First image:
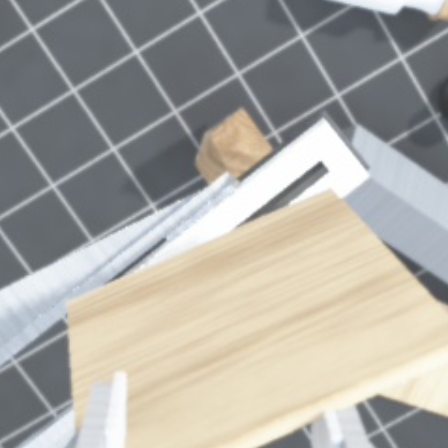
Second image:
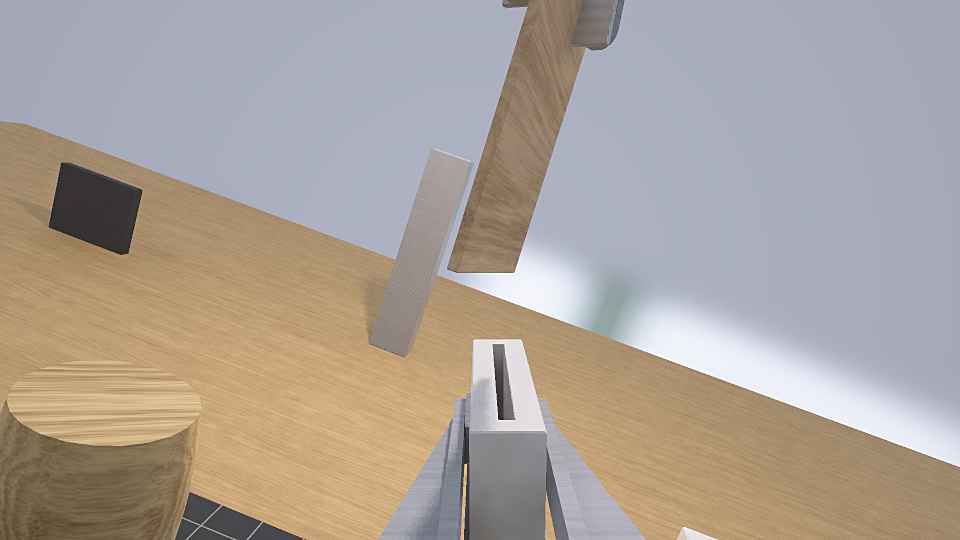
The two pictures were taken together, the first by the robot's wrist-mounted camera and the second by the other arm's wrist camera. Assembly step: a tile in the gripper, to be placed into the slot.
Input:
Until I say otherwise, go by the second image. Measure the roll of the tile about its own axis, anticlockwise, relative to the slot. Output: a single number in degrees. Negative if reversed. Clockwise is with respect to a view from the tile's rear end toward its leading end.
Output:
-16

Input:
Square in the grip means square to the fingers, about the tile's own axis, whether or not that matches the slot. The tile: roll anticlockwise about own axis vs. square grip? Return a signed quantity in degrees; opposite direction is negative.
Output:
23

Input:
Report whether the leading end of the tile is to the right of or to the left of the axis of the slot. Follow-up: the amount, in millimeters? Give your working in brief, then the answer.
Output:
Leading end at (486, 271), slot at (501, 374)
Gap along the axis ≈ 26.2 mm
Pushed straight in, it lands at (486, 374)
Its miss has a component of 15.1 px to the left
Scale that way ≈ 3.95 px/mm
Offset = 15.1 / 3.95 = 3.8 mm
=> 3.8 mm left

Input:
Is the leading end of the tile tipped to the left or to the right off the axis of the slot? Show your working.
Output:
Leading end at (486, 271)
50 mm back along its center line: (548, 74)
If it were straight, that would be at (487, 61)
The difference has a component of 62.4 px to the right
At about 4.21 px/mm, that's 62.4 / 4.21 = 14.8 mm
Its rear end leans asin(14.8 / 50) = 17° that way, so its leading end points to the left
=> left

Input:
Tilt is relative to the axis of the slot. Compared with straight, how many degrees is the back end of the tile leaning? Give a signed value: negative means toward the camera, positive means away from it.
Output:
+4°

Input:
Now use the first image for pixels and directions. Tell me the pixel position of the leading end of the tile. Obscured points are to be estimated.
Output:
(201, 248)

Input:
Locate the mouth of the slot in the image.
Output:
(222, 246)

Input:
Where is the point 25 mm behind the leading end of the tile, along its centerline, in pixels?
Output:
(221, 296)

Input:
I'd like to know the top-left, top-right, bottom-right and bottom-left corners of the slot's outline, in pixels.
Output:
(117, 318), (320, 159), (330, 172), (126, 330)

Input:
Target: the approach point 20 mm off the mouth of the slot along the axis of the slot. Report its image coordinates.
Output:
(214, 260)

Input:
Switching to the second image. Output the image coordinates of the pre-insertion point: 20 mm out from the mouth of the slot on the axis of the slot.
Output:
(502, 296)

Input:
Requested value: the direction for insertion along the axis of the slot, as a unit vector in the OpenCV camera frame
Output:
[0.00, 0.99, 0.14]

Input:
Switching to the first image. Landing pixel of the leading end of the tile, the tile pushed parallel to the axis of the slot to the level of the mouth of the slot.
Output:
(212, 231)

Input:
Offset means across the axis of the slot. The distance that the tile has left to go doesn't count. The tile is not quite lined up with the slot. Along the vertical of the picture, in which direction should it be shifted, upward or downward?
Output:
Downward
